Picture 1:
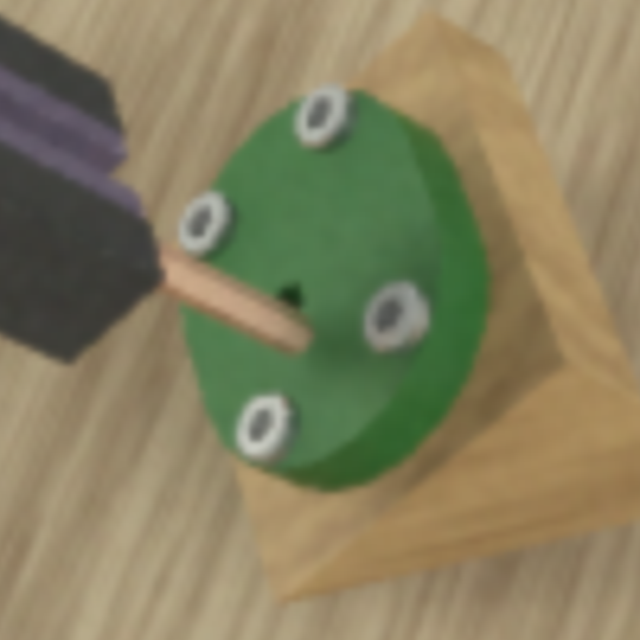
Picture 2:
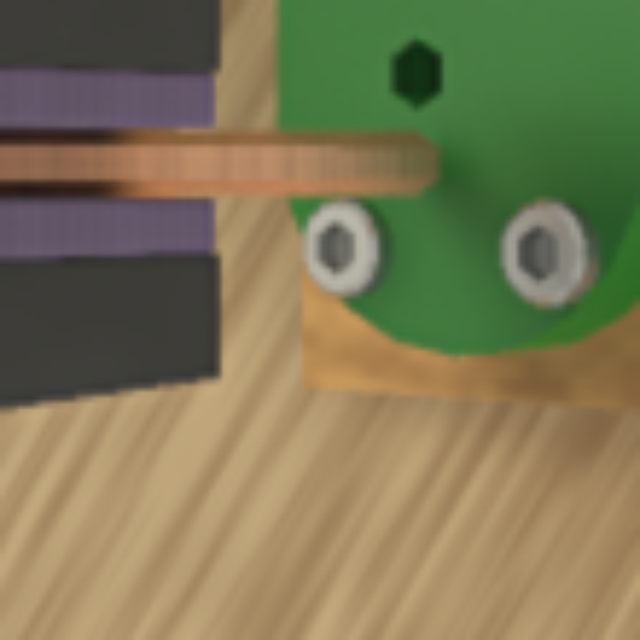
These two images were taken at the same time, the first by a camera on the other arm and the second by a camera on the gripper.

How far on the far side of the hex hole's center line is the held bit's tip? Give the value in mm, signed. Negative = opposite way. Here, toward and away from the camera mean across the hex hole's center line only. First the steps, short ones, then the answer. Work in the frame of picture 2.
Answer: Picture 2: leading end at (420, 162), hex hole at (416, 73)
Picture 1: leading end at (300, 336), hex hole at (286, 306)
Let g be the gap along the axis, d the offset away from picture 2's camera, and s the offset downward in picture 2
s ≈ 4.6 mm
In picture 2 it looks -0.4 mm out along the axis: 0.62 g + 0.78 d - 0.02 s = -0.4
In picture 1 it looks 1.5 mm across the axis (down is positive): 0.83 d + 0.56 s = 1.5
Solving: g = 1.1 mm, d = -1.3 mm
=> -1.3

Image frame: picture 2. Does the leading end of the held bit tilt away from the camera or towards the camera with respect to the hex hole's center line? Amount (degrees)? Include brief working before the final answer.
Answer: If it were straight, the held bit would be seen about 39° from end-on
It's seen about 39° from end-on
Its back end leans 39 - 39 = 0°
=> 0°

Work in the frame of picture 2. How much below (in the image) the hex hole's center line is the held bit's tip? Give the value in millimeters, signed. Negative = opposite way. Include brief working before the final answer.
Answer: Leading end at (420, 162), hex hole at (416, 73)
Gap along the axis ≈ 1.2 mm
Pushed straight in, it lands at (434, 162)
Its miss has a component of 88.7 px down in the image
Scale that way ≈ 19.22 px/mm
Offset = 88.7 / 19.22 = 4.6 mm
=> 4.6

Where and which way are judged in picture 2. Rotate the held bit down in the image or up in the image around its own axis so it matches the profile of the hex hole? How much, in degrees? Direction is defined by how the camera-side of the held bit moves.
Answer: Unclear from this view: probably between 13° up and 16° down. A closer look or another angle would help.

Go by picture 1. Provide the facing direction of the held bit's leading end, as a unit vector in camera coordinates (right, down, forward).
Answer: [0.68, 0.34, 0.65]

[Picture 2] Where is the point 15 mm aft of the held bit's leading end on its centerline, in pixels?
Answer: (224, 162)

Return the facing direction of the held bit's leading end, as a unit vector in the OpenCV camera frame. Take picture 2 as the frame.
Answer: [0.70, 0.00, 0.72]

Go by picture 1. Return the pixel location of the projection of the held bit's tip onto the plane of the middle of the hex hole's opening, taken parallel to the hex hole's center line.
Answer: (312, 342)

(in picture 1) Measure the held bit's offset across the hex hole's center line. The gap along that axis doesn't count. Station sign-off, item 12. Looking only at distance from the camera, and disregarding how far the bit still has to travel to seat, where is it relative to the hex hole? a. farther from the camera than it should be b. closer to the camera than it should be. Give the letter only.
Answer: b

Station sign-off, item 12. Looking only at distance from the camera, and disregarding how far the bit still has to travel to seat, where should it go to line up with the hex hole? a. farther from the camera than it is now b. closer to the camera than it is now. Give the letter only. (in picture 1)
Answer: a
